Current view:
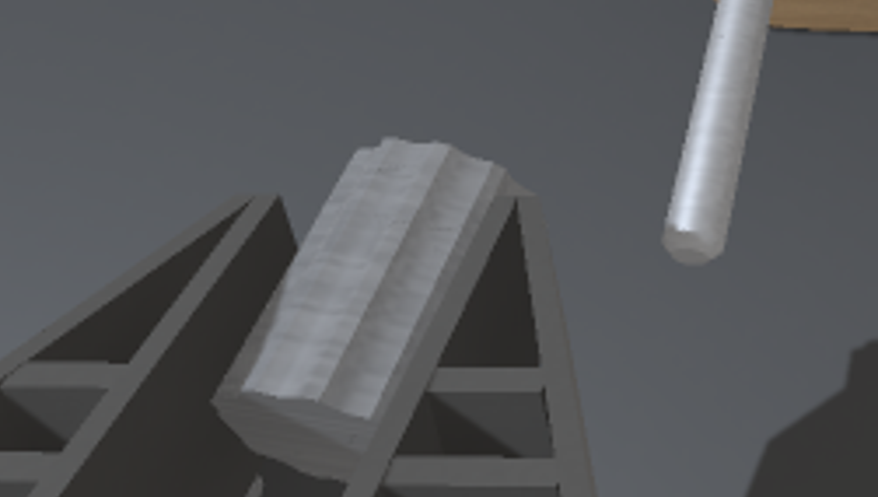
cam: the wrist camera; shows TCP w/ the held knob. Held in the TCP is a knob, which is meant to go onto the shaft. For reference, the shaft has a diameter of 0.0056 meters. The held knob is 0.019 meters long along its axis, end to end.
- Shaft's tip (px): x=690, y=256
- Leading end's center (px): x=450, y=195
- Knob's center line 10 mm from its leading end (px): x=389, y=316
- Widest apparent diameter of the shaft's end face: 37 px
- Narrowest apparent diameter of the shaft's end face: 16 px
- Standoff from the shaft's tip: 2.4 mm
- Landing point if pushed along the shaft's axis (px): x=460, y=168

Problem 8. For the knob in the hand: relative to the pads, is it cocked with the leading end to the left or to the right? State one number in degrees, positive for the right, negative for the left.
+8

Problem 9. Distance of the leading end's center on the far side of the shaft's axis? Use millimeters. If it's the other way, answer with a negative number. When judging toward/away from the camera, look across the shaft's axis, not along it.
-7.9

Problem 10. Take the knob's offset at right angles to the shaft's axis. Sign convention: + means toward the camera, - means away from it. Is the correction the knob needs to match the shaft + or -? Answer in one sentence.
The correction is -.

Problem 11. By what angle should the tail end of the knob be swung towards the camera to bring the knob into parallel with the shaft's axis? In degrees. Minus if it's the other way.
-1

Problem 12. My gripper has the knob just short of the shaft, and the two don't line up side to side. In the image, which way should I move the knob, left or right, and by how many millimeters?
Right, 20.6 mm

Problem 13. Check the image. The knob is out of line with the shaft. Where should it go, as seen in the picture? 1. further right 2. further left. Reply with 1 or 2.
1

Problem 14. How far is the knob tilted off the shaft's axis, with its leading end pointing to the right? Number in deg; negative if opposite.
+6

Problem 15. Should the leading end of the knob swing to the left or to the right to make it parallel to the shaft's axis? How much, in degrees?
Left, 6°
